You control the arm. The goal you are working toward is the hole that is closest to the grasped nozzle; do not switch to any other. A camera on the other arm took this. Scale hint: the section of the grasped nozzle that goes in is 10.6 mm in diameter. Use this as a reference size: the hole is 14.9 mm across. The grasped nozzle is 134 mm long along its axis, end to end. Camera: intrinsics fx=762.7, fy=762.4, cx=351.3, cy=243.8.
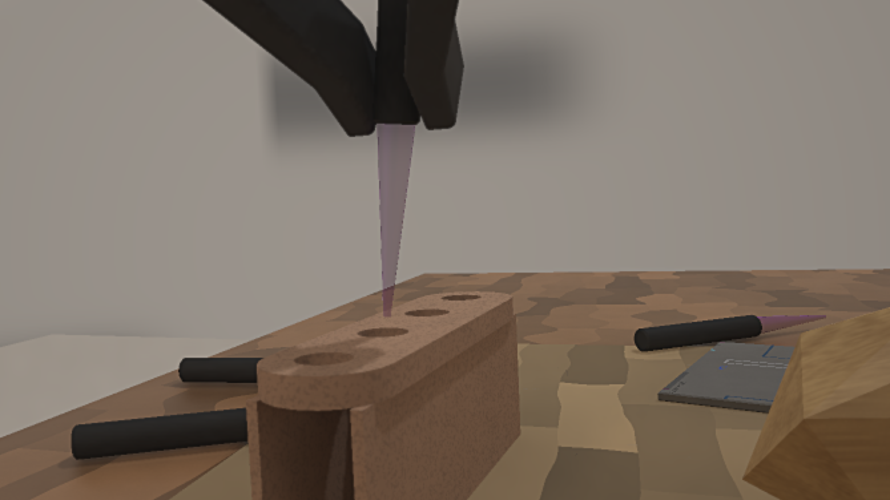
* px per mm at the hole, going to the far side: 0.6
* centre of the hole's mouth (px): (382, 332)
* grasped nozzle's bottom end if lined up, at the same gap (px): (382, 315)
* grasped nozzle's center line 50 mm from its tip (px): (395, 139)
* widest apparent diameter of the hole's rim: 52 px
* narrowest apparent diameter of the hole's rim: 9 px

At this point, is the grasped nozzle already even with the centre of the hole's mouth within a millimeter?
no
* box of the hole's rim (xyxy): [357, 327, 408, 337]

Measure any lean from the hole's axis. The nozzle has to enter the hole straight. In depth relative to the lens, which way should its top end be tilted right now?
Away from the lens

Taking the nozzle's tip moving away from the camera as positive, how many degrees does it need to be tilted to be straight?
-6°
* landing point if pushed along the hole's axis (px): (387, 332)
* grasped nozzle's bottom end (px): (387, 316)
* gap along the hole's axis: 4.8 mm

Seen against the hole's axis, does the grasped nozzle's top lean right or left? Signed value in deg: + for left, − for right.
-5

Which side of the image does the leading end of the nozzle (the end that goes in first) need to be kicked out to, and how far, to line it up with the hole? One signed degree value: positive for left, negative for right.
-5°
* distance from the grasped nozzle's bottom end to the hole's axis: 1.9 mm
